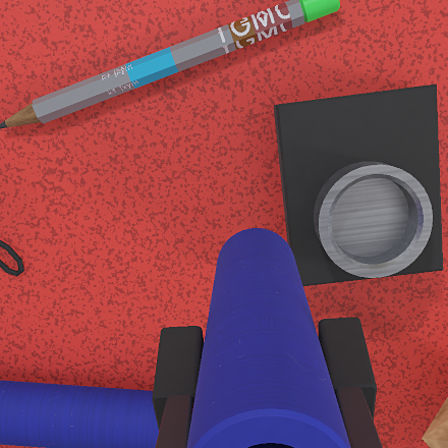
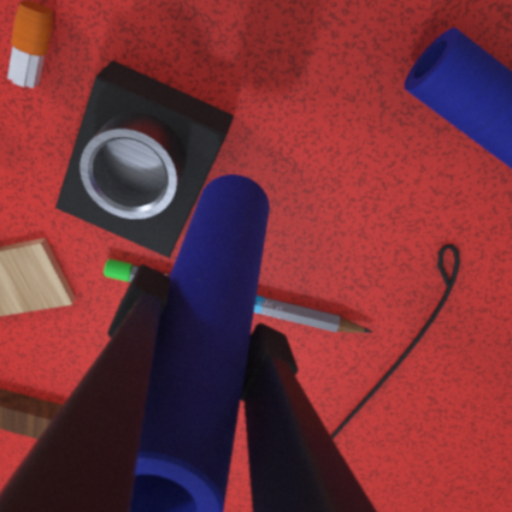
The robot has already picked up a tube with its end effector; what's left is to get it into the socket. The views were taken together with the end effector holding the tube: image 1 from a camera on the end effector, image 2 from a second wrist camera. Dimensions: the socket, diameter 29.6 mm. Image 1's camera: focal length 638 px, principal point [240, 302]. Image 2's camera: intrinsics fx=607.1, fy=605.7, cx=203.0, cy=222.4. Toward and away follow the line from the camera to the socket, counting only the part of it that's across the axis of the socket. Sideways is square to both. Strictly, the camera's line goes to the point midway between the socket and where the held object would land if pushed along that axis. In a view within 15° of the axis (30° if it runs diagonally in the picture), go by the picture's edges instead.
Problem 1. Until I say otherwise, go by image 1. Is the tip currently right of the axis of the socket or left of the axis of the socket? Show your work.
Tip at [256, 266], socket at [375, 222]
Gap along the axis ≈ 4.5 mm
Pushed straight in, it lands at [255, 263]
Its miss has a component of 118.2 px left
Scale that way ≈ 2.92 px/mm
Offset = 118.2 / 2.92 = 40.5 mm
So: Left
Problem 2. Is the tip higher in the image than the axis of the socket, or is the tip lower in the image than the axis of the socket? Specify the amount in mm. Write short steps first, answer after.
Tip at [256, 266], socket at [375, 222]
Gap along the axis ≈ 4.5 mm
Pushed straight in, it lands at [255, 263]
Its miss has a component of 41.4 px down in the image
Scale that way ≈ 2.88 px/mm
Offset = 41.4 / 2.88 = 14.4 mm
So: Lower, 14.4 mm
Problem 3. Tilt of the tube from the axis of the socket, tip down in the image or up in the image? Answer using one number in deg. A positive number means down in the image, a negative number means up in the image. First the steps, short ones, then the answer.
Tip at [256, 266]
50 mm back along its center line: [259, 315]
If it were straight, that would be at [258, 308]
The difference has a component of 7.5 px down in the image
At about 3.62 px/mm, that's 7.5 / 3.62 = 2.1 mm
Its rear end leans asin(2.1 / 50) = 2° that way, so its tip points up in the image
So: -2
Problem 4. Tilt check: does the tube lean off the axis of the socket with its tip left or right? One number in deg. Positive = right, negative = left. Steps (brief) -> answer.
Tip at [256, 266]
50 mm back along its center line: [259, 315]
If it were straight, that would be at [258, 308]
The difference has a component of 1.2 px right
At about 3.78 px/mm, that's 1.2 / 3.78 = 0.3 mm
Its rear end leans asin(0.3 / 50) = 0° that way
So: 0
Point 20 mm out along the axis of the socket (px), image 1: [387, 232]
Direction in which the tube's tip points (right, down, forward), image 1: [0.01, -0.32, 0.95]
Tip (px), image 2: [234, 206]
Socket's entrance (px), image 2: [127, 175]
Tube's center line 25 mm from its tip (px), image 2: [225, 239]
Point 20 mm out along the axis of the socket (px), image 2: [112, 200]
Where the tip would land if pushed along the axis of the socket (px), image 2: [235, 201]
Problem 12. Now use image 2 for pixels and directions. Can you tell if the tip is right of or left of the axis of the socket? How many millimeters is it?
Right, 41.8 mm
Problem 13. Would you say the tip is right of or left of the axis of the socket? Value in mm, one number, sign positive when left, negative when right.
-41.8
